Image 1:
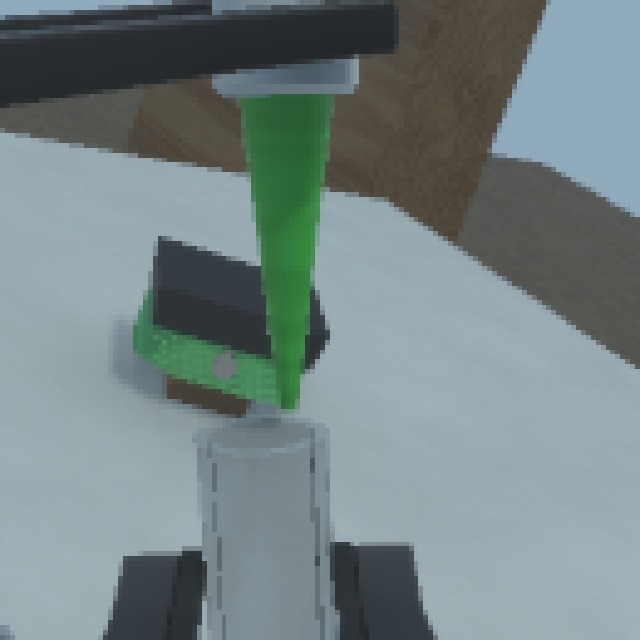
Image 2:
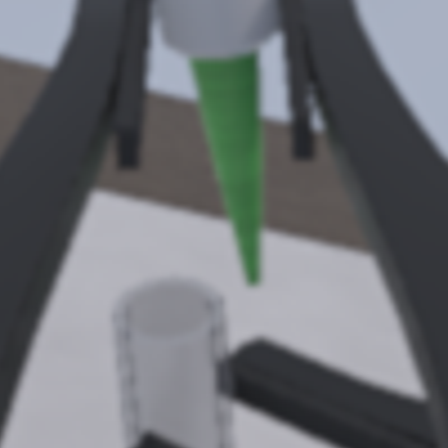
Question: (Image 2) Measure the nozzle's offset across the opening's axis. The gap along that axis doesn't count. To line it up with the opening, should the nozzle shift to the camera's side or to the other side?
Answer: the other side
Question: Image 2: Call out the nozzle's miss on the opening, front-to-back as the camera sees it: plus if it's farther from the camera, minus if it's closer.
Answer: -4.5 mm
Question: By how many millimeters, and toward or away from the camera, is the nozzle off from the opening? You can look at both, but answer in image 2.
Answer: 4.5 mm toward the camera.
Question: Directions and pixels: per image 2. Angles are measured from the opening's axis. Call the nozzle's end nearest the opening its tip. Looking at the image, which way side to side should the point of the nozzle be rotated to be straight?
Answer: Left
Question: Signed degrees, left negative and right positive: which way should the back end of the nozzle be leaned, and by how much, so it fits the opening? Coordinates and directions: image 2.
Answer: +3°
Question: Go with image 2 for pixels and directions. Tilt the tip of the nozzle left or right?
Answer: Left
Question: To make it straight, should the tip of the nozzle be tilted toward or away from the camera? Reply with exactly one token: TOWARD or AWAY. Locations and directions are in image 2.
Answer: AWAY
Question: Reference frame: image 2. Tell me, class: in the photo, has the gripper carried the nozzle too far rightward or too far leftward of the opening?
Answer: It has carried it too far rightward.
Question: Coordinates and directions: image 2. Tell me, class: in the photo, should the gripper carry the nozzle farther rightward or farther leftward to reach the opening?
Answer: It should carry it farther leftward.
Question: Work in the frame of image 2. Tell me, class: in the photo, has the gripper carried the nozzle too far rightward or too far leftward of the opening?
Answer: It has carried it too far rightward.
